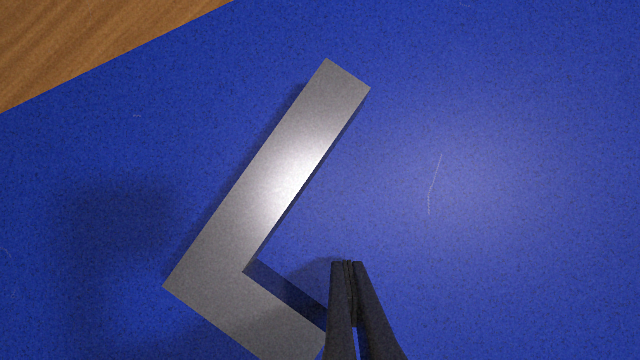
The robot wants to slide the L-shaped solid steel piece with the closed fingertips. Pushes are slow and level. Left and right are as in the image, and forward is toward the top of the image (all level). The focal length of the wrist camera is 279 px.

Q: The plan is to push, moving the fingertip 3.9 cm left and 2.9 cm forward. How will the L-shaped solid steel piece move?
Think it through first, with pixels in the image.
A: The push goes from (346, 272) to (251, 200).
In the image, it goes mostly left.
The center of mass is at (274, 220).
The push's line passes through the center of mass.
Pushing left, through the center of mass, slides it with almost no turn.
Answer: It slides along with almost no turn.

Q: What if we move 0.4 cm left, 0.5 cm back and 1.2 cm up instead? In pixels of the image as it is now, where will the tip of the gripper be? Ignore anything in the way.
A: (339, 294)

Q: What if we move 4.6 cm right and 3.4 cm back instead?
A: (463, 359)

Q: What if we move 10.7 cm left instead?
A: (82, 272)
